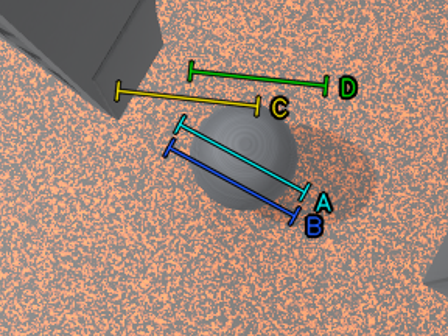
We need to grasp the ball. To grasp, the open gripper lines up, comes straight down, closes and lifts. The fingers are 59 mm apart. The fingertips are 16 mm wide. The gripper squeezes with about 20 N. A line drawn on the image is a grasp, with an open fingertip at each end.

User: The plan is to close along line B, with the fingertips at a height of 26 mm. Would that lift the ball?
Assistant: Yes.
